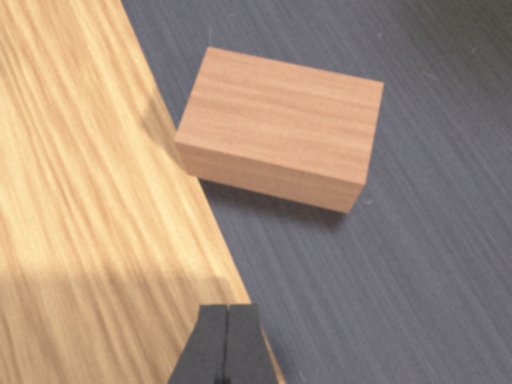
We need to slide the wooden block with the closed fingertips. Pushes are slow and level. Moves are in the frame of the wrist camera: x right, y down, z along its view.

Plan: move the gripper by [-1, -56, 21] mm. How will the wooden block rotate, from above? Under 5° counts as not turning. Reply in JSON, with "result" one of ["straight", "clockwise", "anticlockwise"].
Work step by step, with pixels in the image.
The push goes from [229, 312] to [229, 139].
In the image, it goes mostly up.
The center of mass is at [279, 131].
The push's line passes left of the center of mass.
Pushing up, left of the center of mass, turns it clockwise.
Answer: {"result": "clockwise"}
